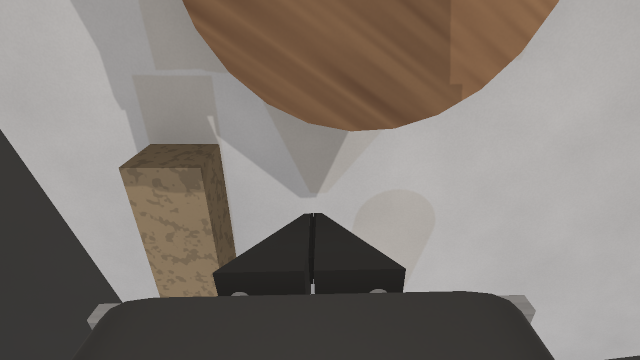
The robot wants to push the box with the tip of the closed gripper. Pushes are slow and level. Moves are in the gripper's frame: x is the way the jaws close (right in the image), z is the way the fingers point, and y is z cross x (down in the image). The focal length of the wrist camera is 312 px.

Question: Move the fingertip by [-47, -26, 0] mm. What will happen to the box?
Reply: It slides, and turns counterclockwise by about 30° (seen from above).

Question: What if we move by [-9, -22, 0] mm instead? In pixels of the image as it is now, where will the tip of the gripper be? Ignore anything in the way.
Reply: [286, 177]

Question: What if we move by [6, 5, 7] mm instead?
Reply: [328, 224]

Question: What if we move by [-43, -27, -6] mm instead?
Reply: [188, 176]

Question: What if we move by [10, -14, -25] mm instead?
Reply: [344, 235]
